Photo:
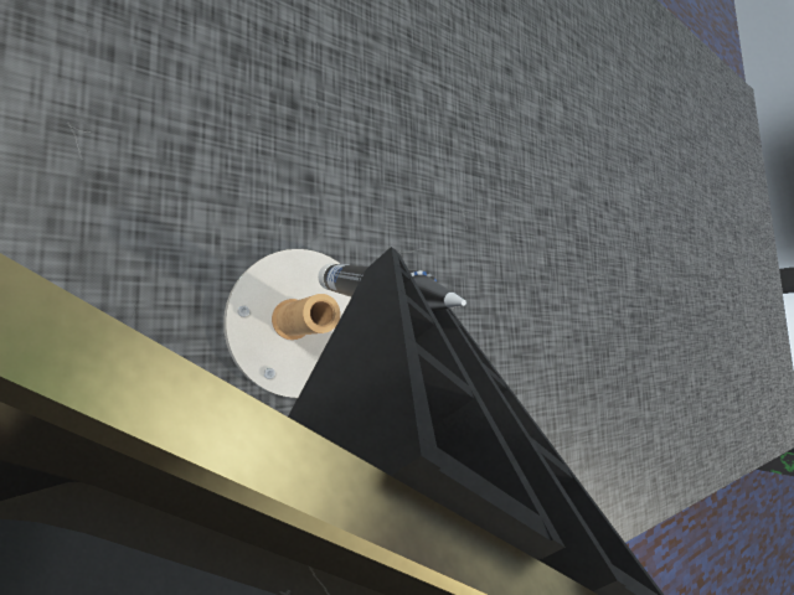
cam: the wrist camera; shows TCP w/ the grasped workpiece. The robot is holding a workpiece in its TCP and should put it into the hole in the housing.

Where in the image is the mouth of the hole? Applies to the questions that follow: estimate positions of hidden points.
(322, 313)

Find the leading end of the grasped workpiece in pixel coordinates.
(330, 276)

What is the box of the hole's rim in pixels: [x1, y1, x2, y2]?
[310, 300, 333, 325]

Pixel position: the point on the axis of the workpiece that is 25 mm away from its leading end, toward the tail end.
(350, 280)

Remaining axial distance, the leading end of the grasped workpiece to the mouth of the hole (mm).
25.9 mm

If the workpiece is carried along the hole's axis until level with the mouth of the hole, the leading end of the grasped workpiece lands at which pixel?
(306, 285)

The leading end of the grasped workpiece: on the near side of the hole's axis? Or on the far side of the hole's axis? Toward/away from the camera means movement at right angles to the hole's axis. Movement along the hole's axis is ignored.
Near side

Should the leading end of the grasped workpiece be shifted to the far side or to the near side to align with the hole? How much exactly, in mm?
3.5 mm to the far side

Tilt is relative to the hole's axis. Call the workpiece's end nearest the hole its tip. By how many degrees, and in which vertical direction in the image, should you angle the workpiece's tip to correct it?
9° down

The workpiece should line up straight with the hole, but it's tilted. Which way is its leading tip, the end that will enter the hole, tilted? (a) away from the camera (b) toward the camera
a

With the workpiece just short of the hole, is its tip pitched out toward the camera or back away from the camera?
Back away from the camera
